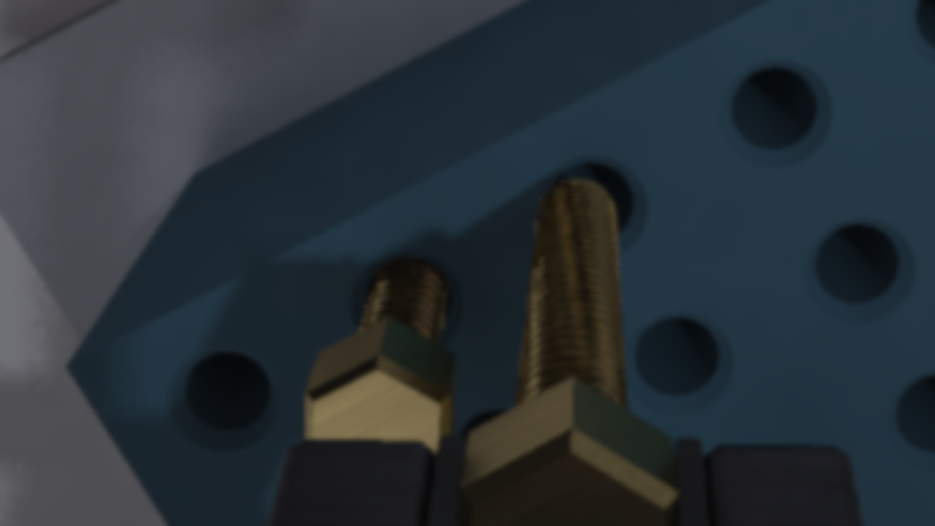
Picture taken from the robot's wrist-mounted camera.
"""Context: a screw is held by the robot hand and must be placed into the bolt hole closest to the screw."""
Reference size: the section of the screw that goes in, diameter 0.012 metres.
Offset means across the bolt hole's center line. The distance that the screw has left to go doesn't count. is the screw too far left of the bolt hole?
yes
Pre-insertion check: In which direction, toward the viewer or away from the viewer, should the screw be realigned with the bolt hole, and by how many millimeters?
Away from the viewer, 3 mm
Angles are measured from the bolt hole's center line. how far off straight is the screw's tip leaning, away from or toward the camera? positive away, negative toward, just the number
+7°
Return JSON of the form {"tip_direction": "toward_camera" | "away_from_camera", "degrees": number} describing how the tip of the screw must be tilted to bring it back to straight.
{"tip_direction": "toward_camera", "degrees": 7}
